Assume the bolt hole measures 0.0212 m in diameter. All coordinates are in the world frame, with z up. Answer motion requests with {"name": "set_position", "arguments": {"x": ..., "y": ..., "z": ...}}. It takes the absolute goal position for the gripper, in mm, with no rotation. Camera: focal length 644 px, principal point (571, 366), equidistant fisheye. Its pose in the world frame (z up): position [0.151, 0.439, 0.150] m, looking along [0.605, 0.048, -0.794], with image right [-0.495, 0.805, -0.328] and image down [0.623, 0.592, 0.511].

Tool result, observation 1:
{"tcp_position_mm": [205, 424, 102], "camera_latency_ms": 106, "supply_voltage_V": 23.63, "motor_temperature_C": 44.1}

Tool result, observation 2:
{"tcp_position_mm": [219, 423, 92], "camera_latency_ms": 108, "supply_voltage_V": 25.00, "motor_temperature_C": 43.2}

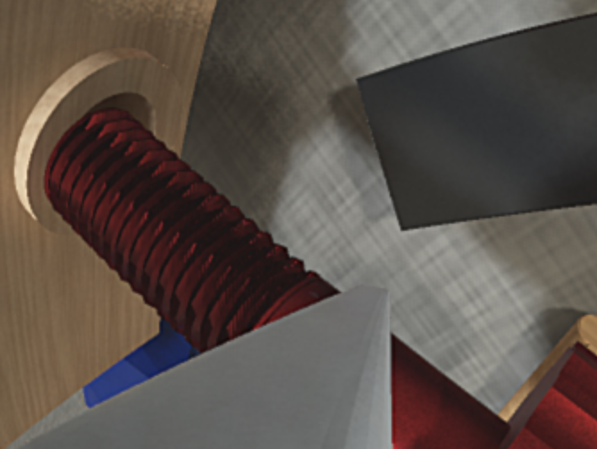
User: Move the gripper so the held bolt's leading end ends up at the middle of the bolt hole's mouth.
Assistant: {"name": "set_position", "arguments": {"x": 219, "y": 423, "z": 88}}

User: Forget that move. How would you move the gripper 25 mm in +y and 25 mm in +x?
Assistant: {"name": "set_position", "arguments": {"x": 244, "y": 448, "z": 92}}

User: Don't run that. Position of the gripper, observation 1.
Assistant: [205, 424, 102]

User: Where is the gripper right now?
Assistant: [219, 423, 92]
